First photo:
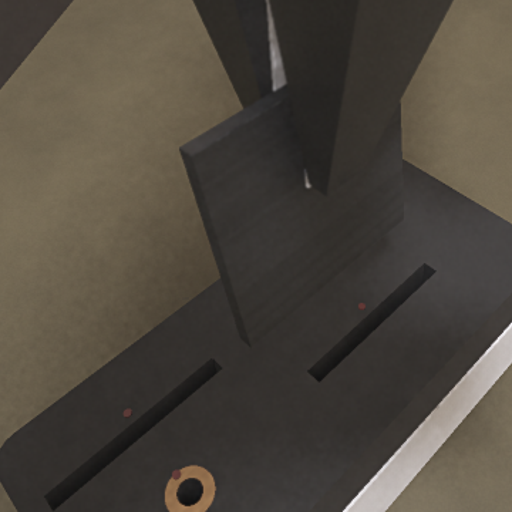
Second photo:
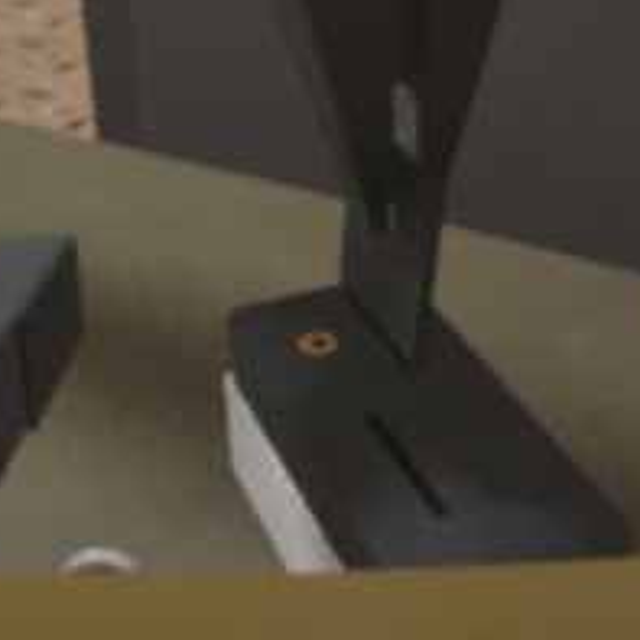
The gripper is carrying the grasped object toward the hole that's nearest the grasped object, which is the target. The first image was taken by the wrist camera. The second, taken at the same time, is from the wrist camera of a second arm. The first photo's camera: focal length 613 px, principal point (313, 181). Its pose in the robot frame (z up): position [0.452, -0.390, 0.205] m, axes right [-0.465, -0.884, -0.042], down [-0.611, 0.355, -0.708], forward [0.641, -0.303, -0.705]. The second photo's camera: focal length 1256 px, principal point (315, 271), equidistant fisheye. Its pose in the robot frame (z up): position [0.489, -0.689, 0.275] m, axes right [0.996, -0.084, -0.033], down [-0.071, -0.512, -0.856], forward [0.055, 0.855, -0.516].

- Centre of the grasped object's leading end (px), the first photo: (328, 275)
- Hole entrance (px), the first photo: (375, 318)
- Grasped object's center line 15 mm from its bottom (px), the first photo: (320, 224)
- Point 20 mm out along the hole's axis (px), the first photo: (378, 272)
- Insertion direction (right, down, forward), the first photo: [0.04, 0.71, 0.70]
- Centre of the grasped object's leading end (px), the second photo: (379, 319)
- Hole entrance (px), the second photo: (404, 462)
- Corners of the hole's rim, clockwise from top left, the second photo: (361, 414), (376, 410), (451, 514), (436, 518)
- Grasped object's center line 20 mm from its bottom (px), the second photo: (386, 249)
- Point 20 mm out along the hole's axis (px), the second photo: (405, 401)
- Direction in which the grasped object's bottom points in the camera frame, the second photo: [-0.07, 0.87, 0.48]
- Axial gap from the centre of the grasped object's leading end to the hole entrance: 34.9 mm
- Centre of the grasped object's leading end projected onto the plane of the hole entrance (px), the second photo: (379, 426)
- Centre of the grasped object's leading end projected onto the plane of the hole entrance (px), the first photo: (332, 358)

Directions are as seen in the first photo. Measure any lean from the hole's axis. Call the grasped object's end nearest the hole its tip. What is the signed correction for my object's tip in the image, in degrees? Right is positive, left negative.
-5°

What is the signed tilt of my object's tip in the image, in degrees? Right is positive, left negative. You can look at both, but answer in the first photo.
5°

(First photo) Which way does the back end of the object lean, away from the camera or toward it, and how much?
Away from the camera, 4 degrees.

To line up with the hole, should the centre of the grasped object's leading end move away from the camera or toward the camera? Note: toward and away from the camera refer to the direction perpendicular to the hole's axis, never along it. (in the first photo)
Away

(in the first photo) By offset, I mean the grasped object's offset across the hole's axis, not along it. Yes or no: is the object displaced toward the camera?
Yes

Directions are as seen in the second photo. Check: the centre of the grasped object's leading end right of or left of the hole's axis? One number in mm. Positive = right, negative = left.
-6.6

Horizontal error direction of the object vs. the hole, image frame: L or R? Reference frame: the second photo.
L
